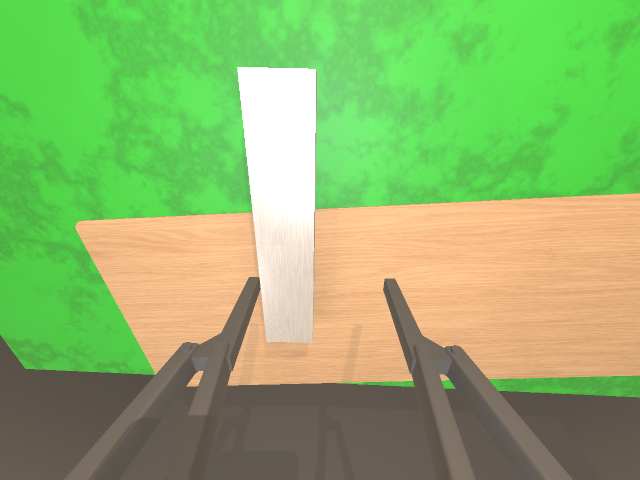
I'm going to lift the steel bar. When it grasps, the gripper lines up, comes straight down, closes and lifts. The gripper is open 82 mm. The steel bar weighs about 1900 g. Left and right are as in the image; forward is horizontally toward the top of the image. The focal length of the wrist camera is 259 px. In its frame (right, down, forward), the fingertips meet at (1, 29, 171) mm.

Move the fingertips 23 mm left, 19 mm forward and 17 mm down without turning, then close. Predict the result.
The fingers miss it, and close on air.

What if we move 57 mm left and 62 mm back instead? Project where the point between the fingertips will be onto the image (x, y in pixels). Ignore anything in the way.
(248, 347)

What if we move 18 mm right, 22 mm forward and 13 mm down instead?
(348, 245)

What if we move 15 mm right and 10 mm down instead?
(343, 275)

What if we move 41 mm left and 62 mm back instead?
(269, 347)

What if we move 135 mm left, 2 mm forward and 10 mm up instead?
(107, 290)

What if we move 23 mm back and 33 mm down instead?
(321, 281)

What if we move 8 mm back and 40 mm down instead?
(322, 261)
